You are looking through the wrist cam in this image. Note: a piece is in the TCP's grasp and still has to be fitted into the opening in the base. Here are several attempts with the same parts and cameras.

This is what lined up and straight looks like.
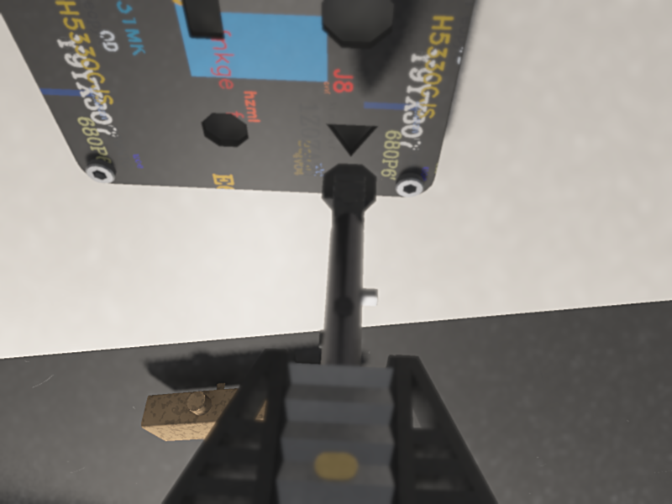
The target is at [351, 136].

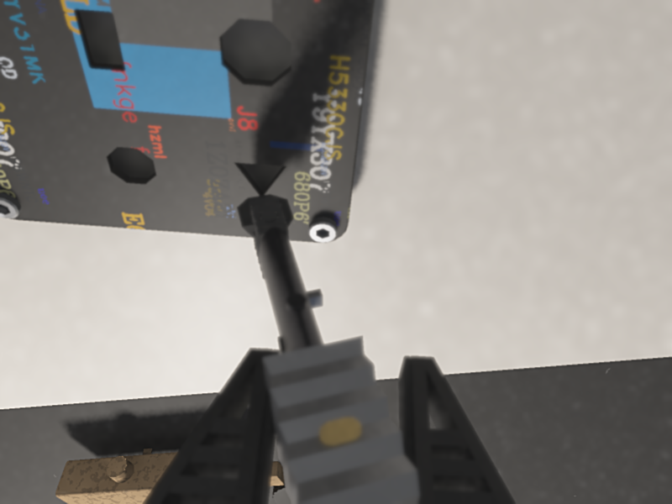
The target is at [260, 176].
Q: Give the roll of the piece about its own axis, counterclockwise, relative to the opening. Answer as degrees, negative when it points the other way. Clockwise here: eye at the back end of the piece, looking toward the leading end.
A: 2.8
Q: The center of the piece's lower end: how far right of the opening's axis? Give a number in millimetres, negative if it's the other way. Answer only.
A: 0.7
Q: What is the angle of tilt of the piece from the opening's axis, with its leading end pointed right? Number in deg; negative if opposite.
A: -16.8
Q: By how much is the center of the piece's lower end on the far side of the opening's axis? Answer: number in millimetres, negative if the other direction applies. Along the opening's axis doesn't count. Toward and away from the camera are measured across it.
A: 4.1

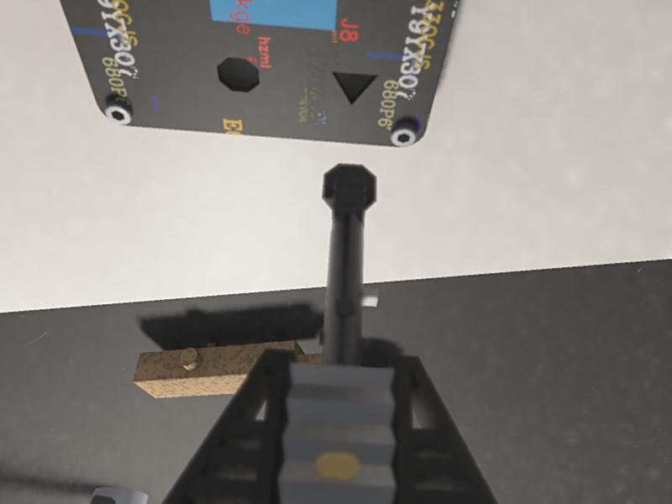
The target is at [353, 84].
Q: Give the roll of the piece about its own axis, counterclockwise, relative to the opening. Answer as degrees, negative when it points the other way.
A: 1.5
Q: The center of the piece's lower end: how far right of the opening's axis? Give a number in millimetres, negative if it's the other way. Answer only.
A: 0.1
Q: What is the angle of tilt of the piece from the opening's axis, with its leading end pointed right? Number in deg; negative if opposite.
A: 0.0
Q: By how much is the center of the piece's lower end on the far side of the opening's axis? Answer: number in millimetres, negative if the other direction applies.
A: -2.0

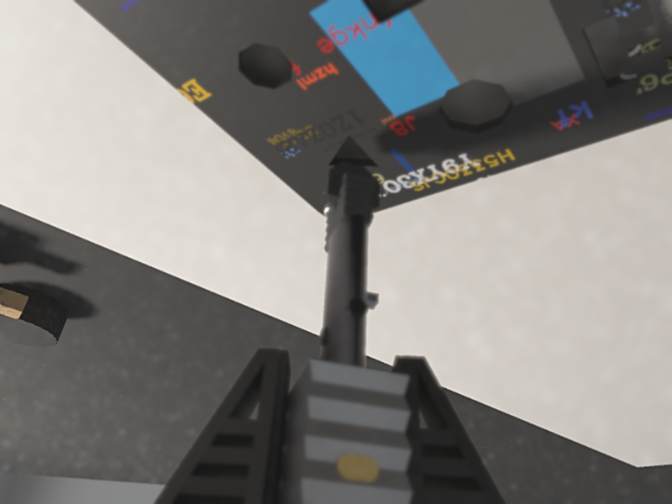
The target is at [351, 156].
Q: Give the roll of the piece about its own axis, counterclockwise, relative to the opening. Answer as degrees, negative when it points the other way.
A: 37.0
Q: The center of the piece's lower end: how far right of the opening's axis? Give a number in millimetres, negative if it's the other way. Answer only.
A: 0.2
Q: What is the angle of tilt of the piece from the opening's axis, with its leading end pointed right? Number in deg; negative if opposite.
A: -4.2
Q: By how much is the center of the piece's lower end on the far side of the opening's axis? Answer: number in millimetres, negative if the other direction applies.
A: -1.5

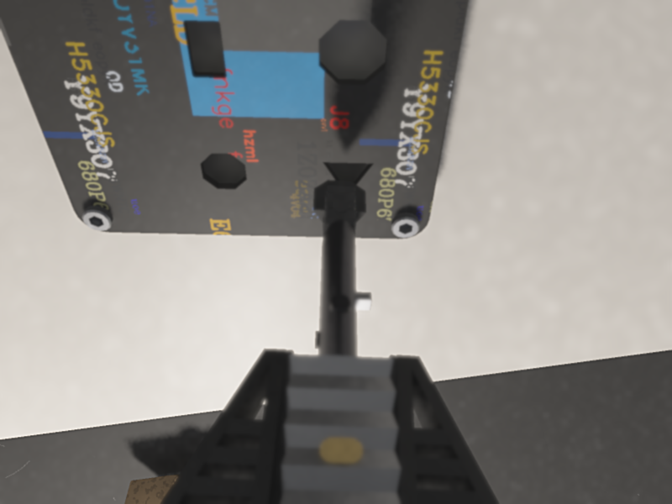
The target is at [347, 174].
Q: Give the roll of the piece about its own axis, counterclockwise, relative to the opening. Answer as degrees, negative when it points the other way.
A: -2.5
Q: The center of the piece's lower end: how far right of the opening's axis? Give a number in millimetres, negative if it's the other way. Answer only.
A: -1.8
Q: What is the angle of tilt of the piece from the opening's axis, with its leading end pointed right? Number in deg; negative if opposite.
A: -0.3
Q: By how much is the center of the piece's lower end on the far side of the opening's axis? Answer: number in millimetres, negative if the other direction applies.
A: -1.1

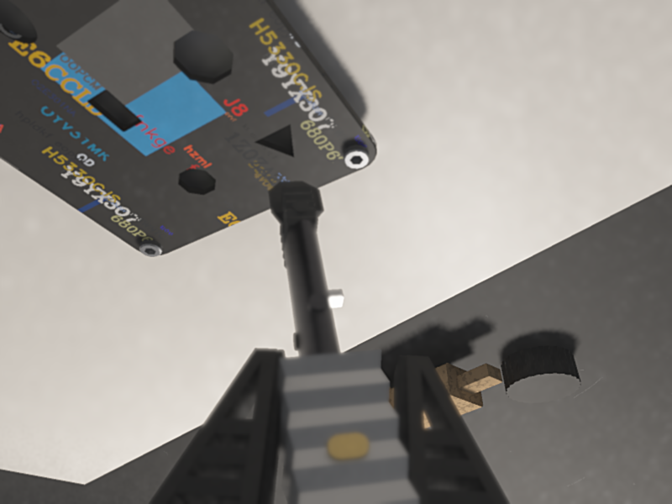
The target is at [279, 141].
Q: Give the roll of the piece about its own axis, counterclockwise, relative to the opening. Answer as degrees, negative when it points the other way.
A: -38.2
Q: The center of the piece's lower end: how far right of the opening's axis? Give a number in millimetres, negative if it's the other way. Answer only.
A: 3.1
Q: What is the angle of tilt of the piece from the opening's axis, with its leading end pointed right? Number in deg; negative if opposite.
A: -8.2
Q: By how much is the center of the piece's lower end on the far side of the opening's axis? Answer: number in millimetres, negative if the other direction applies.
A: -9.1

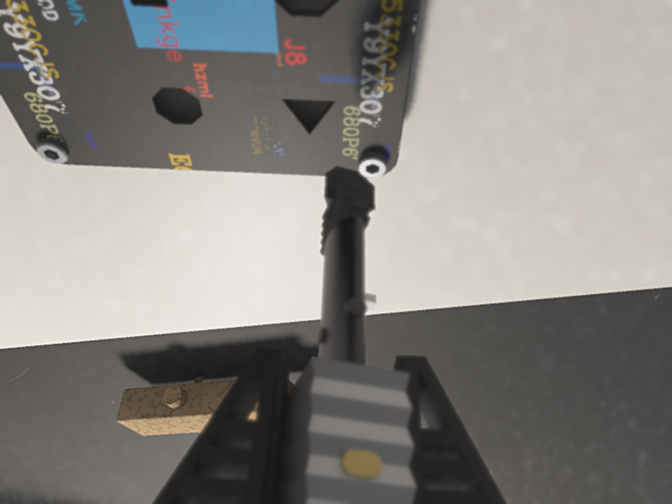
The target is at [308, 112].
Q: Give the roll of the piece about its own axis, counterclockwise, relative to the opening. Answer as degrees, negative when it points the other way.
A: -17.5
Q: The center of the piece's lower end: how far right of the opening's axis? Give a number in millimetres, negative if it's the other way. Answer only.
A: 8.2
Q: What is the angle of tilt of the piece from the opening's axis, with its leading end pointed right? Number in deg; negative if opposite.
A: -1.1
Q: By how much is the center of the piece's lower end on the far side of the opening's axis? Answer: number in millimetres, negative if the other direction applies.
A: 6.6

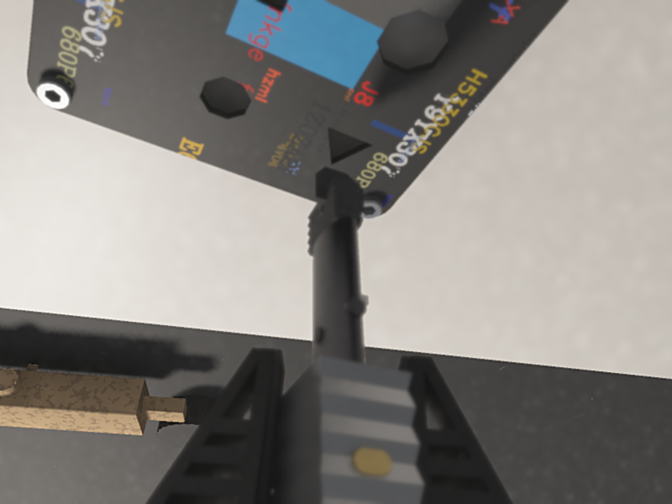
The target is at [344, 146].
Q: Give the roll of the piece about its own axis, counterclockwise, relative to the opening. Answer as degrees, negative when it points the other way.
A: 1.8
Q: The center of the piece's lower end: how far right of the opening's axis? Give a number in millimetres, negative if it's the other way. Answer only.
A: -2.1
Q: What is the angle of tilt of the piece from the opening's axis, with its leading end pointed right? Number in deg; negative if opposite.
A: -2.3
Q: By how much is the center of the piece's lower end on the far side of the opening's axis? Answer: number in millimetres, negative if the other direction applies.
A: -1.2
